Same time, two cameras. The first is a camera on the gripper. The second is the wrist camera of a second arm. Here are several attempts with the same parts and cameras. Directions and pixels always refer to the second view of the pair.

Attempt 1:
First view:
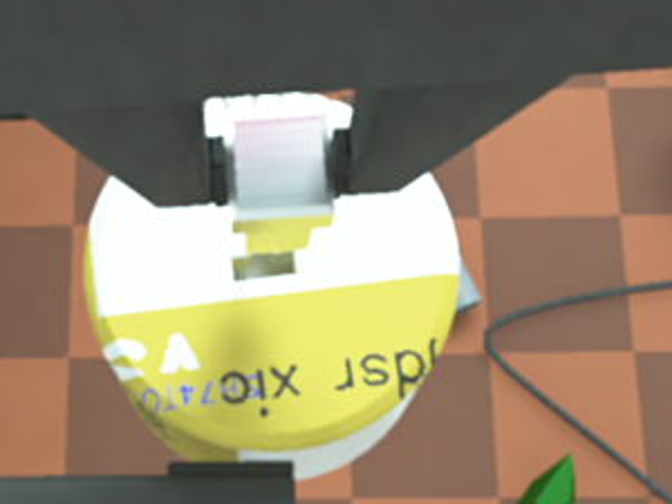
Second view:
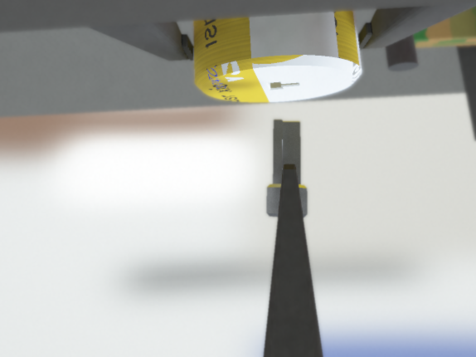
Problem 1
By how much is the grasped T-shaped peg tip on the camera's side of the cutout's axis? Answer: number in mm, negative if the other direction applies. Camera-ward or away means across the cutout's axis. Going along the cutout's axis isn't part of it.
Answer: -1.9

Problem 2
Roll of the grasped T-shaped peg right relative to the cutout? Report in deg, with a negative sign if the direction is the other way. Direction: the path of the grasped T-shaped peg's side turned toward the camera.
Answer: 4

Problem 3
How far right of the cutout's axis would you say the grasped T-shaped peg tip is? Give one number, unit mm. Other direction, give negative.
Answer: 0.2

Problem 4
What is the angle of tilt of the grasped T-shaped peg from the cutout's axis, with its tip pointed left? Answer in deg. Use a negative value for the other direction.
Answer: -4

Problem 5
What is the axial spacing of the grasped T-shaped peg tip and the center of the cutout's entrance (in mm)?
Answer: 11.6 mm

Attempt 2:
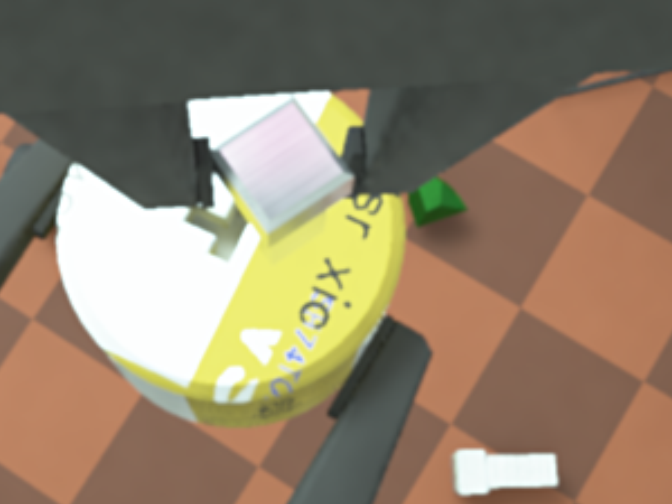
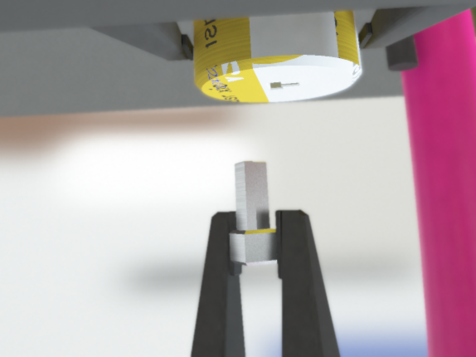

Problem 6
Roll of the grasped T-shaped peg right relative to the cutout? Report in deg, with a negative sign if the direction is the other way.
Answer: 30

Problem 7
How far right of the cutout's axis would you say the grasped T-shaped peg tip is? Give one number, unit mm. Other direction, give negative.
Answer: -11.8

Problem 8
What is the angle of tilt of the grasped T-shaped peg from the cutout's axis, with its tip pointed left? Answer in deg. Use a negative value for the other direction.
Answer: 0

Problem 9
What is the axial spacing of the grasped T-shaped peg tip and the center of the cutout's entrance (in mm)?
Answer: 24.2 mm

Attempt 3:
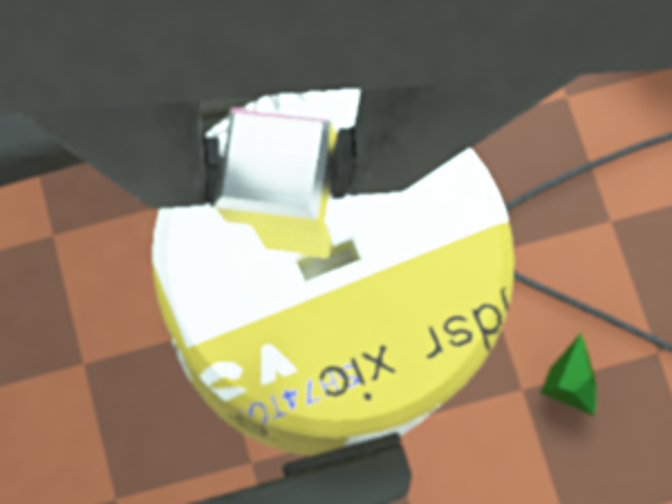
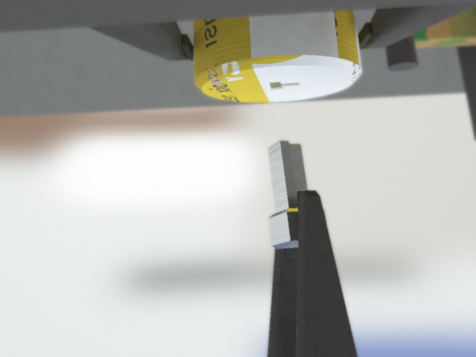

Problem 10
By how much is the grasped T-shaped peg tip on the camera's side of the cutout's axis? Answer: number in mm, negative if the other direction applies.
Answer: 4.1

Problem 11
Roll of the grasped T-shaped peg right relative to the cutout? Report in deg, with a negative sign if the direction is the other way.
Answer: 31

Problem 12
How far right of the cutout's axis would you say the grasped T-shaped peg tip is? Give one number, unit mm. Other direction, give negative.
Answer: -0.5

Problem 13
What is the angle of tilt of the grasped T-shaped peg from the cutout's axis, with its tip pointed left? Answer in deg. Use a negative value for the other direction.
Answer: 4

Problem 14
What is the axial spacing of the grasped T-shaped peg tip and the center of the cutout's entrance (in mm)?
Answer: 19.7 mm

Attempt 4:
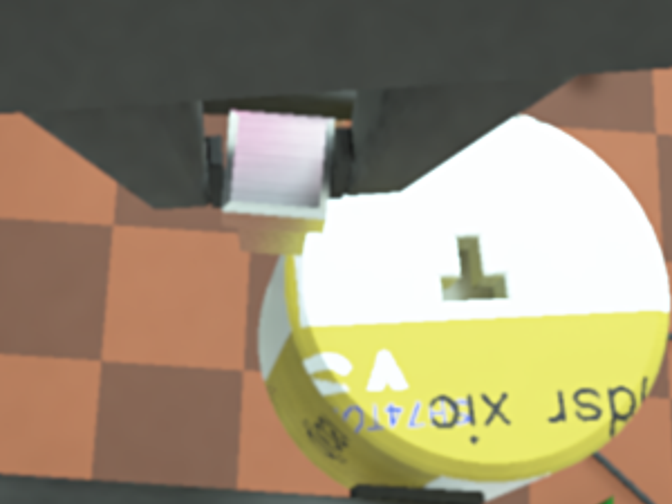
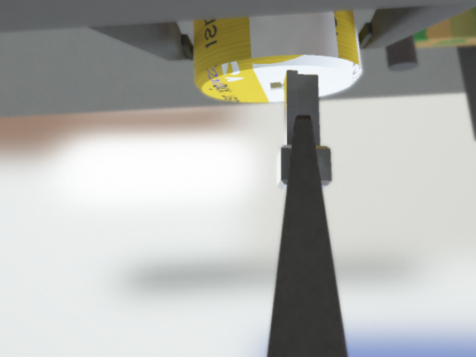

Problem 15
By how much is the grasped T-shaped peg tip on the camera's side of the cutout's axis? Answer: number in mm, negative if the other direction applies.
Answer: 28.4

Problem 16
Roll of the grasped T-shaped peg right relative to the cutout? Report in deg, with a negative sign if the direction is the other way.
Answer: 9

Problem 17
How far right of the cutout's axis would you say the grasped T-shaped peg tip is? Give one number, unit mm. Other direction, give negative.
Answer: 5.4

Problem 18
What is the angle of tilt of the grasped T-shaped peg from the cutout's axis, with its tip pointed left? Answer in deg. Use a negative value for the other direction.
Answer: -4

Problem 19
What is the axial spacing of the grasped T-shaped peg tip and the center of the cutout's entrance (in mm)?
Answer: 4.3 mm
